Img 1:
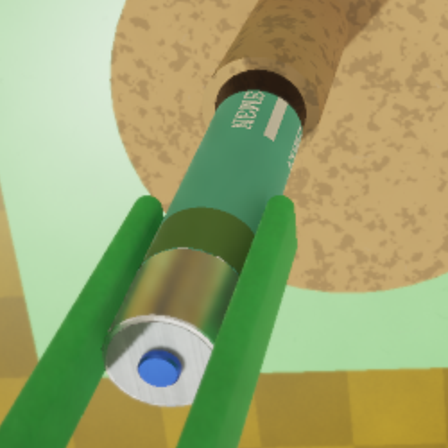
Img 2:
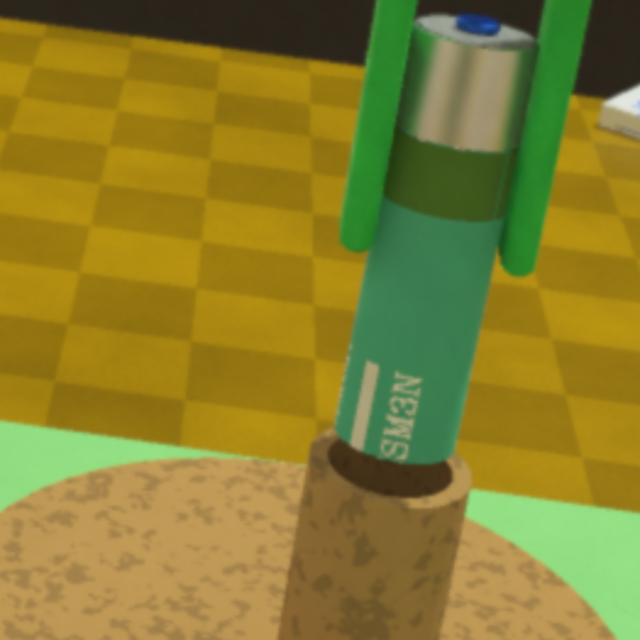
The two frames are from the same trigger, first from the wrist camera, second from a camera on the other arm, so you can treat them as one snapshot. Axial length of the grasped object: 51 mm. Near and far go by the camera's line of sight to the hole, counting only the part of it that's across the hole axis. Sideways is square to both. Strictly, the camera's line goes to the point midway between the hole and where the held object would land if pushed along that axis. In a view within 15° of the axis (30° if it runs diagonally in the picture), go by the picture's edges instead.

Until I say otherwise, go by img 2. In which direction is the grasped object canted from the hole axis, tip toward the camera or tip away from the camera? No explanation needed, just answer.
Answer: toward
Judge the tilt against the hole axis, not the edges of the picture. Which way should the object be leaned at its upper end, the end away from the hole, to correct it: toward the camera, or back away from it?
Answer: Toward the camera
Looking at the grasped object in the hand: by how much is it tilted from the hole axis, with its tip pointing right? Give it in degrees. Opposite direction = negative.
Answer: -0.7
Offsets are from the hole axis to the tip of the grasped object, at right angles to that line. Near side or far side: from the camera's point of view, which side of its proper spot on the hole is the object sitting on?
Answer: Far side
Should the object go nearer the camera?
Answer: Yes
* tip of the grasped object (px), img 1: (258, 127)
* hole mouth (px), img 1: (260, 111)
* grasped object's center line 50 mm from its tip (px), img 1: (161, 364)
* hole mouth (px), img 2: (390, 464)
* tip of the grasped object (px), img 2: (393, 439)
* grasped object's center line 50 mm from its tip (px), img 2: (476, 31)
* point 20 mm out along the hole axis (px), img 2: (418, 312)
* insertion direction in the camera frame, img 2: [-0.10, 0.92, 0.37]
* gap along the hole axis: 2.4 mm
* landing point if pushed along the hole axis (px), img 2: (390, 457)
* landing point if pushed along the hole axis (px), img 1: (261, 120)
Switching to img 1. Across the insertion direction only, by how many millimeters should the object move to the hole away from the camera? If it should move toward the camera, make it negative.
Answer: -1.6 mm
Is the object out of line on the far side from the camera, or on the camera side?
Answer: On the far side from the camera, 1.6 mm.
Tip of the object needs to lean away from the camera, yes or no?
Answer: Yes
